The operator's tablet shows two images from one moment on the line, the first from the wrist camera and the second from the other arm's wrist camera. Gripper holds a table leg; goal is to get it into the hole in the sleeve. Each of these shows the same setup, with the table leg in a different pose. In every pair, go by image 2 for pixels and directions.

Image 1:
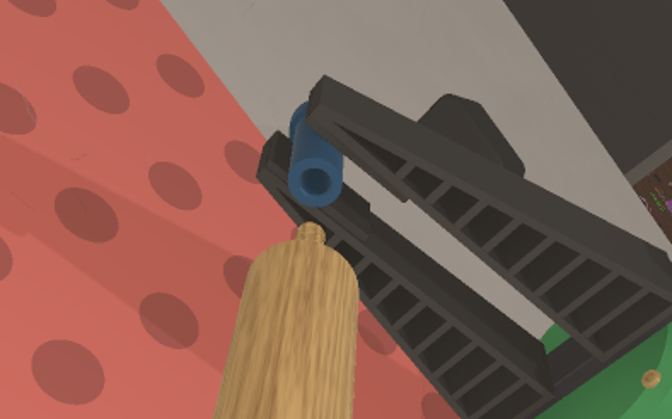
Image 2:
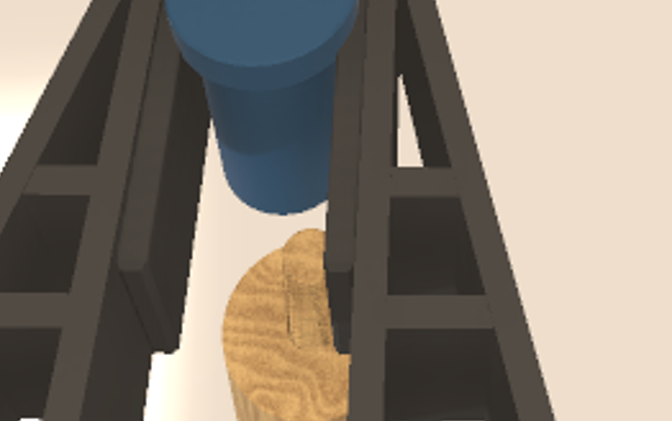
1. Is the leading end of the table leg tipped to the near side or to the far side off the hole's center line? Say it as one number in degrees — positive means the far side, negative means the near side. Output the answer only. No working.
-4

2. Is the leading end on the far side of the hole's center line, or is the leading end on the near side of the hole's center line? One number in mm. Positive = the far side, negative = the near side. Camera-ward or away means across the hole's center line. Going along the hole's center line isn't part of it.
-1.1

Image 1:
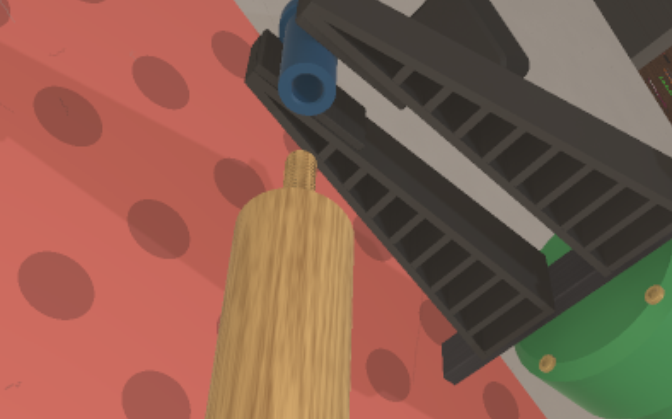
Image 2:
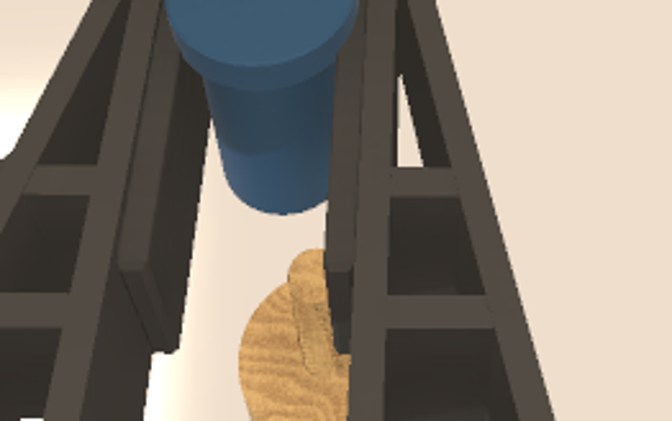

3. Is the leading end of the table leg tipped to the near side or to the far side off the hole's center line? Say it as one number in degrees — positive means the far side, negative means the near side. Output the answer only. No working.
0

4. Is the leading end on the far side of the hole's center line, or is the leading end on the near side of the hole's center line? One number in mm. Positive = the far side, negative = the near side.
-1.3

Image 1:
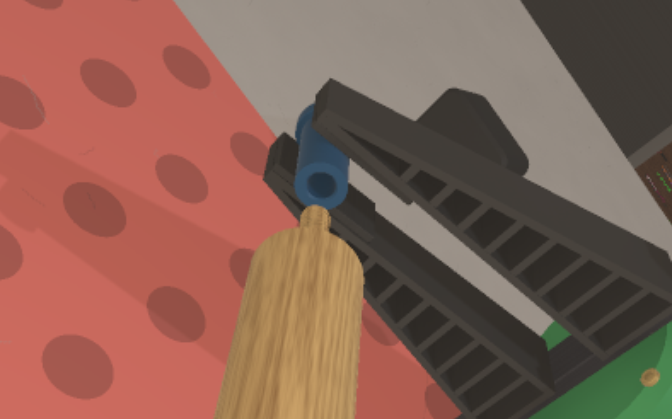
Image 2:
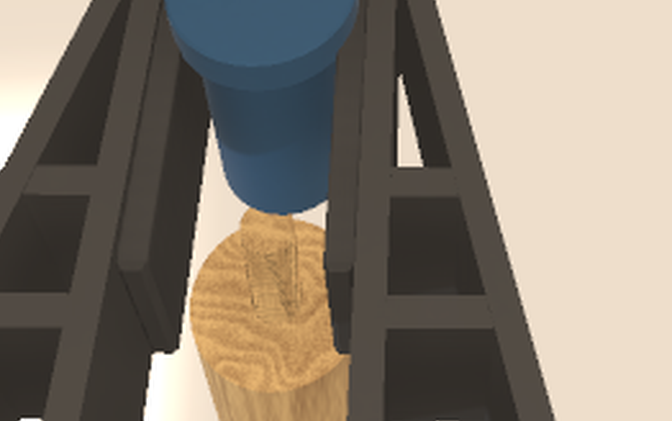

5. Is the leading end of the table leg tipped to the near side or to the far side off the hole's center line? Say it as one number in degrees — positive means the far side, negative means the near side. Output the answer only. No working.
-3

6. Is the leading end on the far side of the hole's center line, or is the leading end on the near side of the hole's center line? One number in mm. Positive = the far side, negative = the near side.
4.1
